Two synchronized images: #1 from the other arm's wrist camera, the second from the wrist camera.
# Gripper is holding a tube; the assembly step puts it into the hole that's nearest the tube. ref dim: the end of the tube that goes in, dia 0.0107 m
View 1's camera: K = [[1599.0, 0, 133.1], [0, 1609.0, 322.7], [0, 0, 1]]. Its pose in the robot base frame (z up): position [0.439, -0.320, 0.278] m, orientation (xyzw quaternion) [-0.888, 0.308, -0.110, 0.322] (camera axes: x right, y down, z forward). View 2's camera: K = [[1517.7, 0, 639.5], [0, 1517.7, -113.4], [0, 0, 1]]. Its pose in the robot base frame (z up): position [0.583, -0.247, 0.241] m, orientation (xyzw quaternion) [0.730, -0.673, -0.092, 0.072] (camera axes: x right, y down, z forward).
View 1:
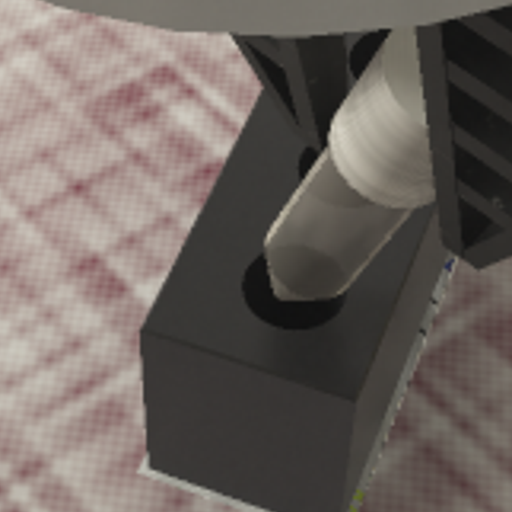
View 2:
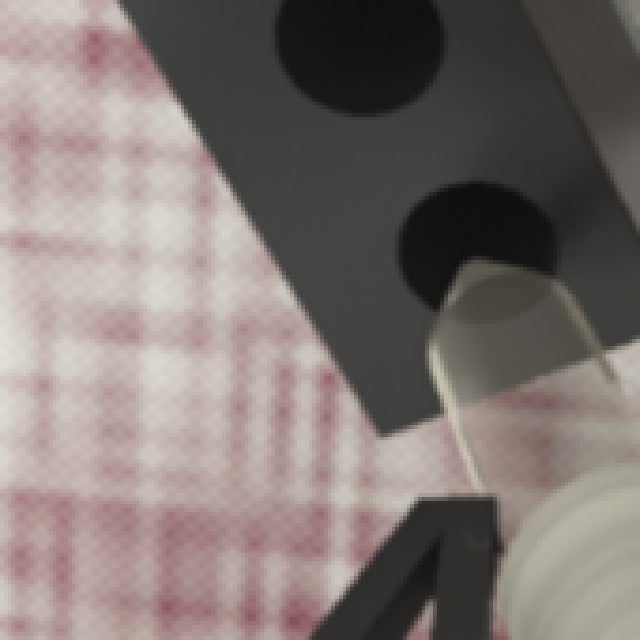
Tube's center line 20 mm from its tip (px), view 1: (344, 212)
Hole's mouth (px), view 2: (478, 253)
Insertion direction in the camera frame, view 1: [0.04, 0.57, 0.82]
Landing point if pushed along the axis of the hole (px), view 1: (284, 293)
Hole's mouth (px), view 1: (294, 286)
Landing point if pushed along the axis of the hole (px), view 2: (476, 272)
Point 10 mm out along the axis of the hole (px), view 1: (298, 233)
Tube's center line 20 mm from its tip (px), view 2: (547, 427)
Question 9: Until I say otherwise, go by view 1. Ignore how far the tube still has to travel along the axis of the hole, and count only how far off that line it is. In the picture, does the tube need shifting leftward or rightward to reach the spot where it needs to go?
It needs shifting rightward.
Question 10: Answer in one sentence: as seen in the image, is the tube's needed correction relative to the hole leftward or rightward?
Its needed correction is rightward.
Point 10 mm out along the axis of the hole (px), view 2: (463, 333)
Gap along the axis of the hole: 1 mm
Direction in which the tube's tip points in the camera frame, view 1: [-0.23, 0.39, 0.89]
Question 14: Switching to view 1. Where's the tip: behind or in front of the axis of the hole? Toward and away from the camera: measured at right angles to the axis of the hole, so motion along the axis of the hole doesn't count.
In front
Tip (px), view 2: (475, 276)
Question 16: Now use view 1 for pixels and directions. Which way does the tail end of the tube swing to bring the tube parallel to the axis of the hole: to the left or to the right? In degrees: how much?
Left, 17°
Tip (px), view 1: (284, 290)
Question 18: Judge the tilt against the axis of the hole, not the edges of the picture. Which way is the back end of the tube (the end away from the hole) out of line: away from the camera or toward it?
Toward it
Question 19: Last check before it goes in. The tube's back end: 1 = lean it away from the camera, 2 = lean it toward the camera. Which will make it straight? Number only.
1
